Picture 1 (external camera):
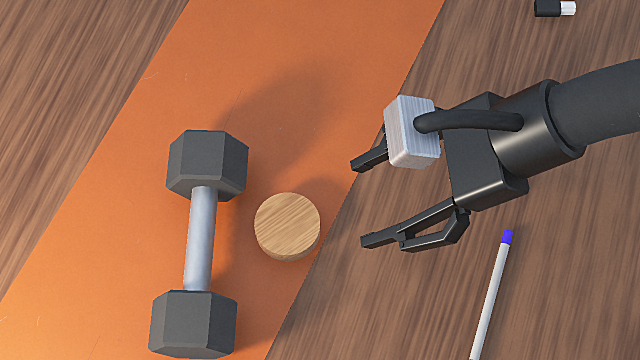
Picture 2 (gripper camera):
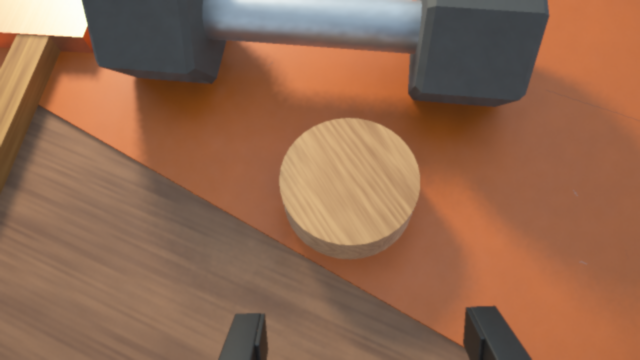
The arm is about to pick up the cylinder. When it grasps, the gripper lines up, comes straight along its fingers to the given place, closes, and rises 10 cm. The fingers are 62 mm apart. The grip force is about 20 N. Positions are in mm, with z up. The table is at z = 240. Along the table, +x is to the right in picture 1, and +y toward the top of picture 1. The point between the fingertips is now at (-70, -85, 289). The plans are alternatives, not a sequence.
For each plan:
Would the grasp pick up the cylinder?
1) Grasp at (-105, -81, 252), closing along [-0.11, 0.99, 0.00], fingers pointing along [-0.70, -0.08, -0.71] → No.
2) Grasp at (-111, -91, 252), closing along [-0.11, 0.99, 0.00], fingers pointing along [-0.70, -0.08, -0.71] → No.
